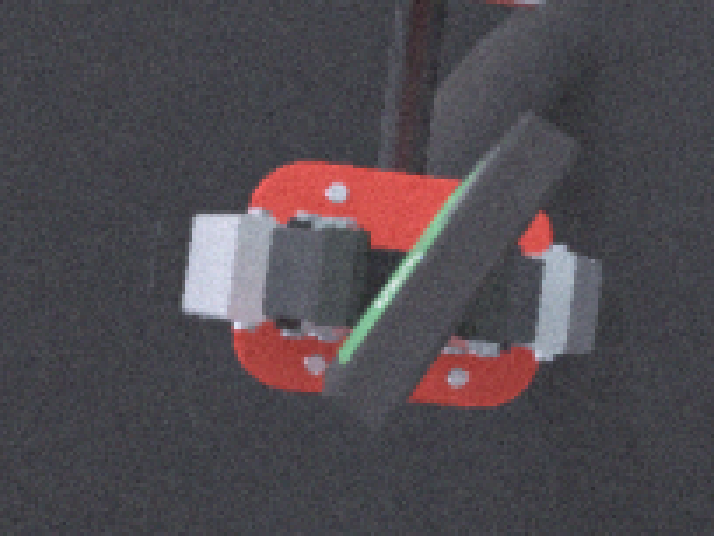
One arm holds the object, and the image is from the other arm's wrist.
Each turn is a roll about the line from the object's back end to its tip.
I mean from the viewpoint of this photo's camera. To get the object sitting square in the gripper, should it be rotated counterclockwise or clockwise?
Counterclockwise

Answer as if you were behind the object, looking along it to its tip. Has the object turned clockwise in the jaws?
No

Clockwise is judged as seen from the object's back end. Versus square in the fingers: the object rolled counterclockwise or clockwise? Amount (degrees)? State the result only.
Counterclockwise, 27°
